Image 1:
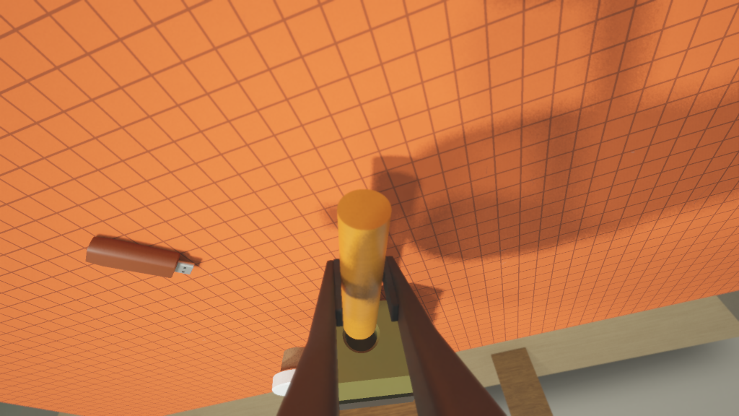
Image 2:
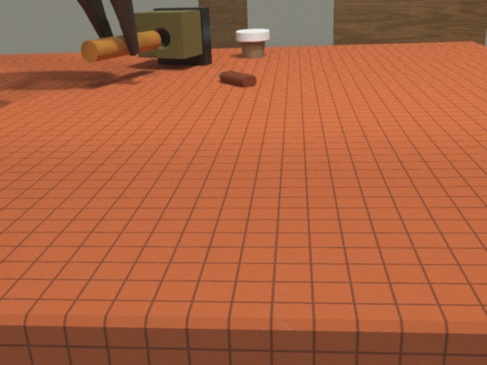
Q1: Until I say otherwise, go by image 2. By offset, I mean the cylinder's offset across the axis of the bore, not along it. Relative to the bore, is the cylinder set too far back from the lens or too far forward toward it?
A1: Too far forward toward the lens, 1 mm.
